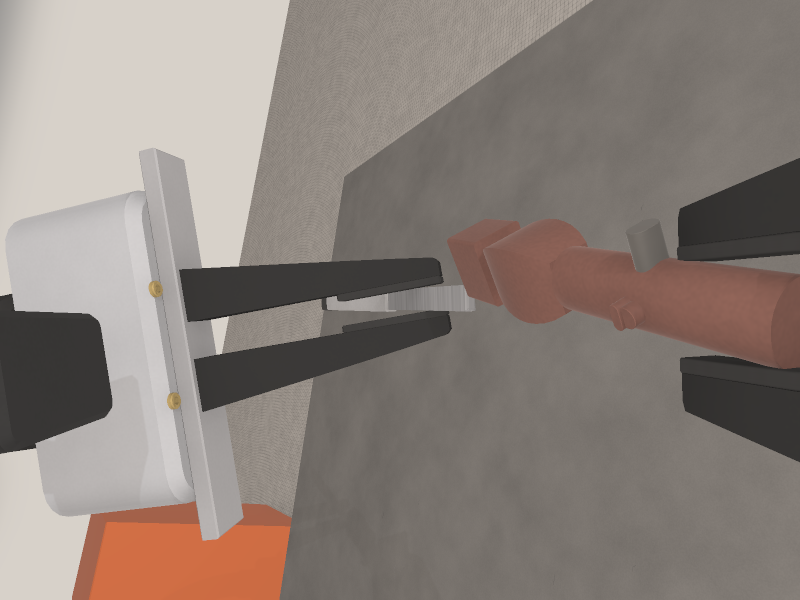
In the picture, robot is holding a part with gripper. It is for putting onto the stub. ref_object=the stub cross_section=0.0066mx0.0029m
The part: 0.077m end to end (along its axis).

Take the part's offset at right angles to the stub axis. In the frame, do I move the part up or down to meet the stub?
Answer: down
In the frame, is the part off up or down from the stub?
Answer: up
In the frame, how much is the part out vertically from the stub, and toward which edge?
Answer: 10 mm, toward the top edge
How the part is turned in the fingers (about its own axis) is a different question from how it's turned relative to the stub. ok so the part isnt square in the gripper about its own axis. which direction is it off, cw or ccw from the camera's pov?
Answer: ccw
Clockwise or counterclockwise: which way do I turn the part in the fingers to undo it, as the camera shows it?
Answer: clockwise
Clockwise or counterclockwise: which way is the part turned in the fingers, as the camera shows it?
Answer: counterclockwise
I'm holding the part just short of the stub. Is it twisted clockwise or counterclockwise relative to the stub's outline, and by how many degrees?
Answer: Counterclockwise, 27 degrees.
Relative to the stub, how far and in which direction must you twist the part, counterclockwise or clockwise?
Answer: Twist it 27° clockwise.
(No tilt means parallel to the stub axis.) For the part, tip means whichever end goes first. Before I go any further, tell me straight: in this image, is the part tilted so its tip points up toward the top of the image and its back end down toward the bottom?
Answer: Yes
